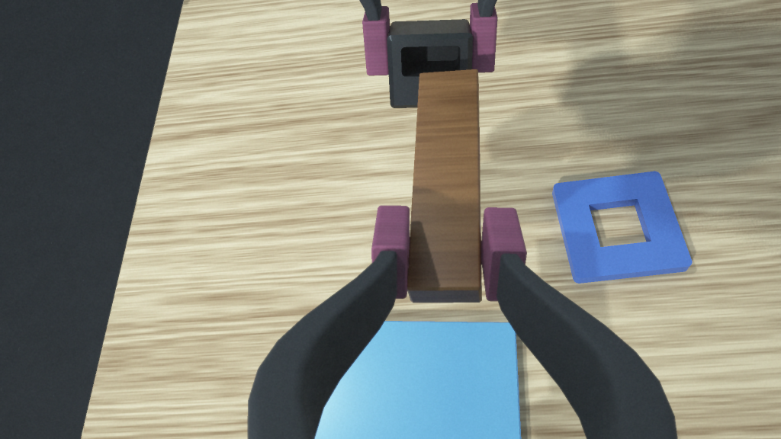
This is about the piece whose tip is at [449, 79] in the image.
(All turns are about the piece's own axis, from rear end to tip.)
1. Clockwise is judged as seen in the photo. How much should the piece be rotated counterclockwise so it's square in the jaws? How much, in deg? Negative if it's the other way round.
-7

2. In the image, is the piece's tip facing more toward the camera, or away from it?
Away

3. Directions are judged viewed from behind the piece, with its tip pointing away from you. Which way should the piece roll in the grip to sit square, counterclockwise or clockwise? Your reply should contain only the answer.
Clockwise
